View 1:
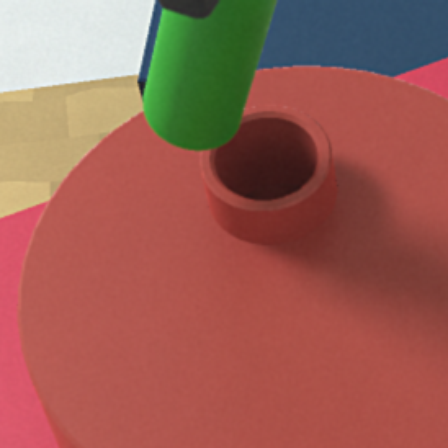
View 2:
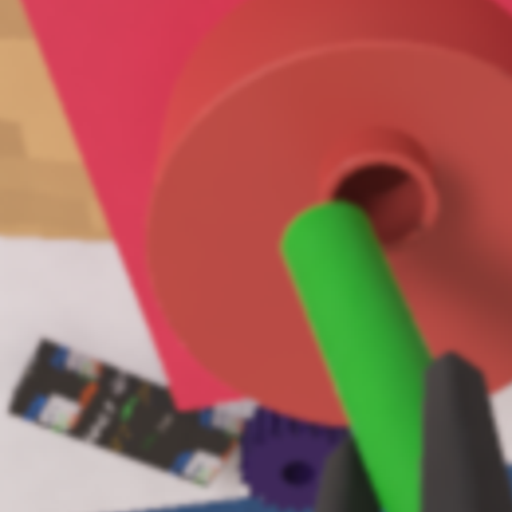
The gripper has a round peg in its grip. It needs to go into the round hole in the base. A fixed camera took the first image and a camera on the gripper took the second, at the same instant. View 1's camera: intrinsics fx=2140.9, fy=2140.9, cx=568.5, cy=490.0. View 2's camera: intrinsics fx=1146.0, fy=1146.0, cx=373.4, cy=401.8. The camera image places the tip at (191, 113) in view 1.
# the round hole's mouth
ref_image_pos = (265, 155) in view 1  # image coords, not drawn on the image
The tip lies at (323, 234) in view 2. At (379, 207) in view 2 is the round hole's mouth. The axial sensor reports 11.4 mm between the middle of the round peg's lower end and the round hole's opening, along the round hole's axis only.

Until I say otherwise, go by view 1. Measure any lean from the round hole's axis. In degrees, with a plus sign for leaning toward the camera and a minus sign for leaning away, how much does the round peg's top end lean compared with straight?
+8°

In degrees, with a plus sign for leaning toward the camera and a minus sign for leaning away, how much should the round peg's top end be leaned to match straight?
-8°

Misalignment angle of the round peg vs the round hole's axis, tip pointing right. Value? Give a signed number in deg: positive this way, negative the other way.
-15
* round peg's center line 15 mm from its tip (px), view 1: (205, 58)
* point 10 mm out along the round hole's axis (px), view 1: (258, 116)
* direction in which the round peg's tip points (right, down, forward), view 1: [-0.30, 0.39, 0.87]
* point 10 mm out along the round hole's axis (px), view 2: (382, 238)
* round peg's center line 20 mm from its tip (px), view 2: (359, 316)
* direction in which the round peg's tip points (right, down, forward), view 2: [-0.31, -0.73, 0.61]
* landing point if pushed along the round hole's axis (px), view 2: (322, 198)
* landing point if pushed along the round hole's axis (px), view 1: (201, 158)

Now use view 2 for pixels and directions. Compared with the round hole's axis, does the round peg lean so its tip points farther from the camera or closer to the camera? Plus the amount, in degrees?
9 deg closer

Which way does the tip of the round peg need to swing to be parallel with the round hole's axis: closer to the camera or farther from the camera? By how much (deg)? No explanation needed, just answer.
9 deg farther
